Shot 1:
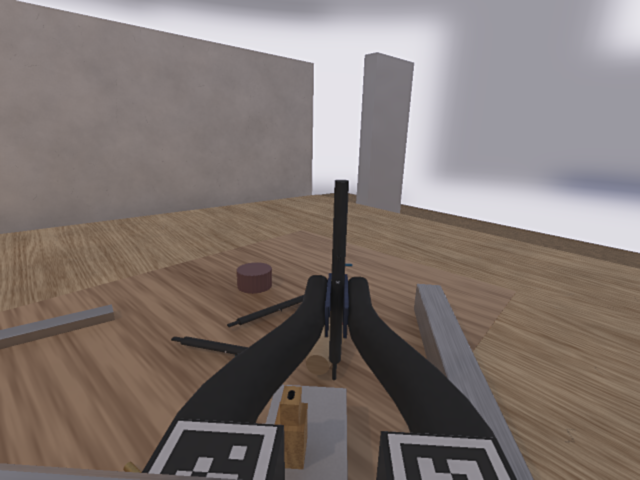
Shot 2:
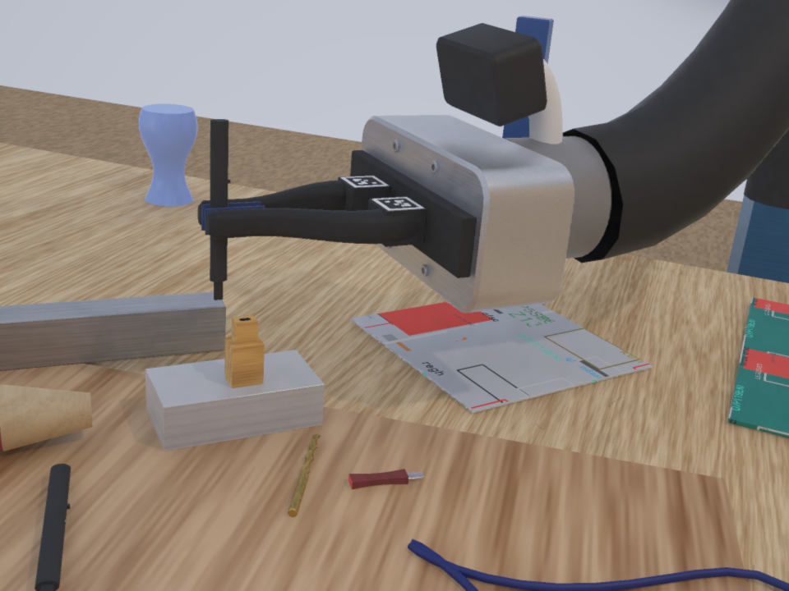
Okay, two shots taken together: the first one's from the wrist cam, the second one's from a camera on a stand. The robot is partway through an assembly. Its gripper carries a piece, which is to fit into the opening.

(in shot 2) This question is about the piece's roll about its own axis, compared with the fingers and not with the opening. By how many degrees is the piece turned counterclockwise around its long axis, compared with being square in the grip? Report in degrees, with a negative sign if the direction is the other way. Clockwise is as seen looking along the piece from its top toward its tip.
0
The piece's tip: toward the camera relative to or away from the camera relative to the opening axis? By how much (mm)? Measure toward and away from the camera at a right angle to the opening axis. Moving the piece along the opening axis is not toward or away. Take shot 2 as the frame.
Away, 11.8 mm
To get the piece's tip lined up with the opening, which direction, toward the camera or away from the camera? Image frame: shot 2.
Toward
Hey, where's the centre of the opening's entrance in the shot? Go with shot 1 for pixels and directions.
(291, 394)
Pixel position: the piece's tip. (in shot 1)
(334, 376)
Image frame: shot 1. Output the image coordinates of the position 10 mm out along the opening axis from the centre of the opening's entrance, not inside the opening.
(291, 370)
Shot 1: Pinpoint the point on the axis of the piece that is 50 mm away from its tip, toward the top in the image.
(339, 241)
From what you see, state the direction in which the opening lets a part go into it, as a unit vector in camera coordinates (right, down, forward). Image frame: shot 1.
[-0.03, 0.95, 0.30]
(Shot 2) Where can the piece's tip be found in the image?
(218, 299)
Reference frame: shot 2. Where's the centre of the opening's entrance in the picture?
(245, 319)
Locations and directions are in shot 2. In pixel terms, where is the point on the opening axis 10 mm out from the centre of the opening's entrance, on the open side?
(245, 294)
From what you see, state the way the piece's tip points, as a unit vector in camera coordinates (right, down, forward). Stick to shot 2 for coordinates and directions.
[-0.08, 0.92, 0.37]
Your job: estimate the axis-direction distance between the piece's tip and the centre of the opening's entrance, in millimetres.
3.0 mm
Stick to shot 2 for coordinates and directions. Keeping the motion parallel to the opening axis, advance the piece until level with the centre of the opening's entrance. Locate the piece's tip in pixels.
(218, 306)
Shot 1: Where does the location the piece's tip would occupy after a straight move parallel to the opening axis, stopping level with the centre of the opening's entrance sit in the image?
(333, 384)
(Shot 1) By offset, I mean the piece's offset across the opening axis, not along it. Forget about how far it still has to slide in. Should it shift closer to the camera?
Yes
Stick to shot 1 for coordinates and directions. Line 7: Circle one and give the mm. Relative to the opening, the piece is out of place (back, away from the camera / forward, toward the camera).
Back, away from the camera, 5.1 mm
